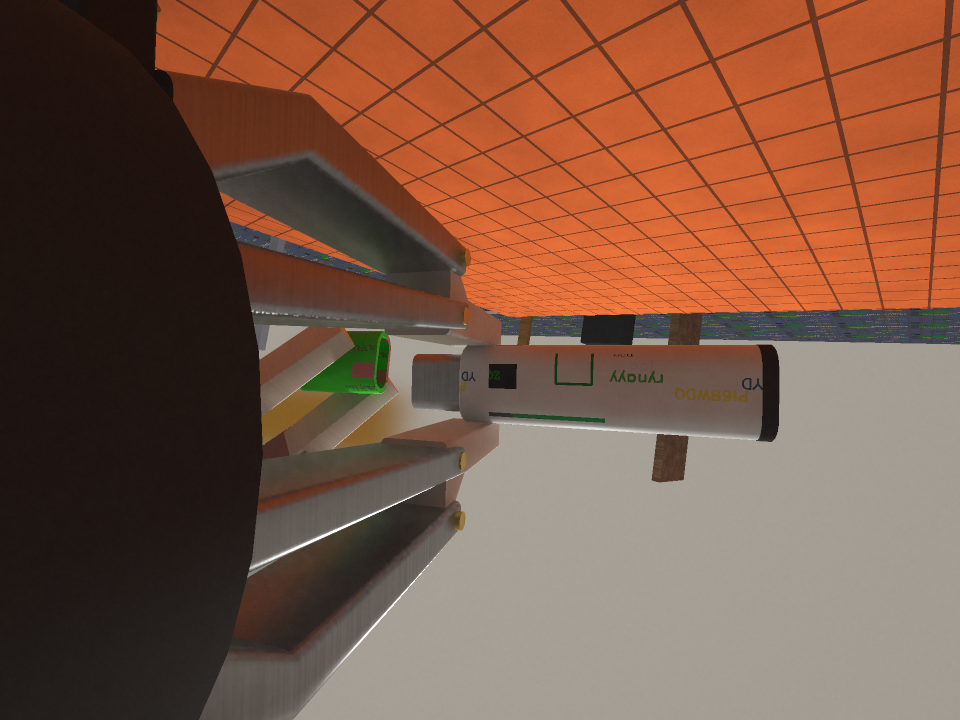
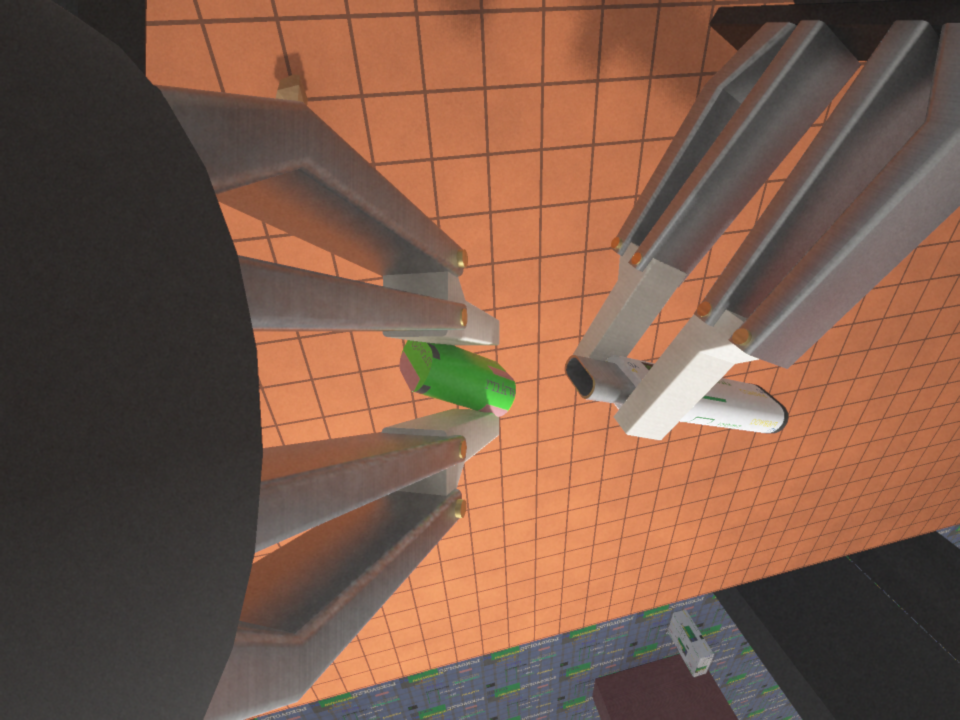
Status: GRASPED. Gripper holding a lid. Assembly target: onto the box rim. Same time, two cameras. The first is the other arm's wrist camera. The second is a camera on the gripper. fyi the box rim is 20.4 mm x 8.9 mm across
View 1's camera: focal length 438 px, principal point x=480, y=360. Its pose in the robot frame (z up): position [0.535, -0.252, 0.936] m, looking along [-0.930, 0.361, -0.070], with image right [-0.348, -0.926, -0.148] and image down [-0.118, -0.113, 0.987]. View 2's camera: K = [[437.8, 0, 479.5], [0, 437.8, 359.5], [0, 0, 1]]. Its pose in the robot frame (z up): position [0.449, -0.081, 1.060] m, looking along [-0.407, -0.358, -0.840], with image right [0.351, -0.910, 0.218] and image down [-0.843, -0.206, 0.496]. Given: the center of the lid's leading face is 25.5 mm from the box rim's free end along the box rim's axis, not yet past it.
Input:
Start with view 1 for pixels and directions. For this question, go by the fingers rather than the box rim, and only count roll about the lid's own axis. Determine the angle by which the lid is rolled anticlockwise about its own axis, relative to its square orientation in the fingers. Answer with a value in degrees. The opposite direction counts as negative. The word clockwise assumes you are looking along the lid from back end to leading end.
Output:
-26.6
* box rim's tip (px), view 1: x=417, y=381
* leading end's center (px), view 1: x=382, y=362
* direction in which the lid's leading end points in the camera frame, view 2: [0.80, 0.30, 0.52]
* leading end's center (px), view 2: x=495, y=387
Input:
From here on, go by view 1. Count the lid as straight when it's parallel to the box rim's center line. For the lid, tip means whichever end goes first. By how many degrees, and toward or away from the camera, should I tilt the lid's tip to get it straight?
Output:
10.5 degrees, toward the camera.
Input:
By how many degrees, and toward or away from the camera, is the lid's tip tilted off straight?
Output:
10.5 degrees, away from the camera.
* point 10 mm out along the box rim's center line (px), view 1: x=394, y=380
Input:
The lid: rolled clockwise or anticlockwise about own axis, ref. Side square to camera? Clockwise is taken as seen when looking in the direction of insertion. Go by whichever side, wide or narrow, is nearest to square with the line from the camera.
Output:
anticlockwise
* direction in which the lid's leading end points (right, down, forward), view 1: [0.98, 0.02, -0.17]
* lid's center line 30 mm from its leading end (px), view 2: x=425, y=364
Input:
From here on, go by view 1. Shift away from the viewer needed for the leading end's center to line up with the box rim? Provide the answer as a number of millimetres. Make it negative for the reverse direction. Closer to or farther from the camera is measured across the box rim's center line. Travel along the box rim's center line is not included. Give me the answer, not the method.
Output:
-15.7
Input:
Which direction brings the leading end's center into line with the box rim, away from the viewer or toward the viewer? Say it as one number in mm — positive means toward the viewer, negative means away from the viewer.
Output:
15.7
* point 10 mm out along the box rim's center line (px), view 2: x=557, y=372
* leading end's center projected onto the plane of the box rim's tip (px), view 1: x=437, y=363
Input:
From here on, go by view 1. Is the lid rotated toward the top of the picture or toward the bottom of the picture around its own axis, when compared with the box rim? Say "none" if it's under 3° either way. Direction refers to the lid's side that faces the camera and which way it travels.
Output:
up
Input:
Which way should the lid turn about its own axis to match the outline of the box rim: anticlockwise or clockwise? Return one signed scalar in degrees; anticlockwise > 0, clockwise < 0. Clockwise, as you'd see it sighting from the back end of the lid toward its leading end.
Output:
-11.8
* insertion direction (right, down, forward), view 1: [0.94, 0.01, -0.35]
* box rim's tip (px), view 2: x=579, y=376
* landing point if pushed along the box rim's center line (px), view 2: x=551, y=396
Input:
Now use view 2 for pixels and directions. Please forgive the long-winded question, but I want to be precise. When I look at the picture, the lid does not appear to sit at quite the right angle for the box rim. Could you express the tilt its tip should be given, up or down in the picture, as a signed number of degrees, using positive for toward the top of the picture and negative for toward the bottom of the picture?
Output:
+8.8°
